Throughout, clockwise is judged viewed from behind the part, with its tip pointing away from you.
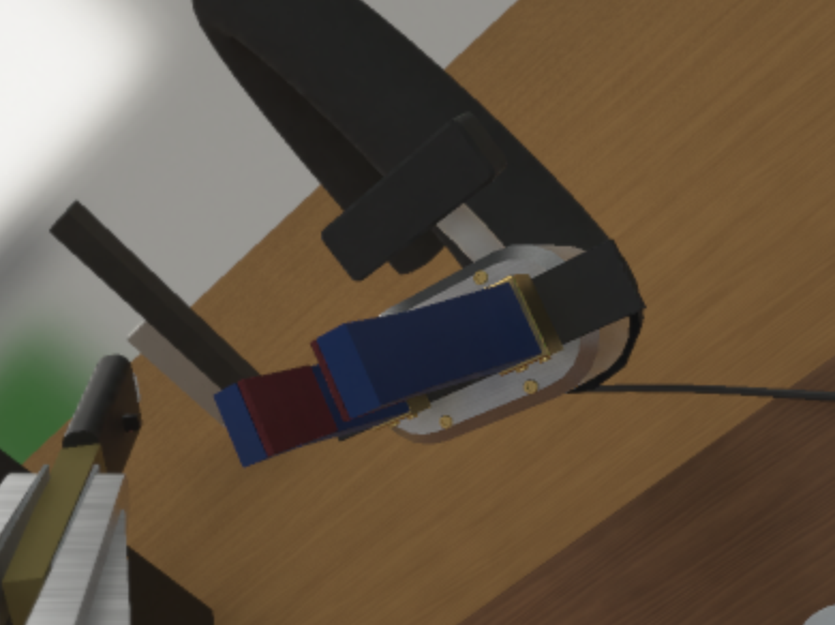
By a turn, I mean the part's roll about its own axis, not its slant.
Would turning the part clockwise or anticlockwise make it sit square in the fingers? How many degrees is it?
8 degrees clockwise
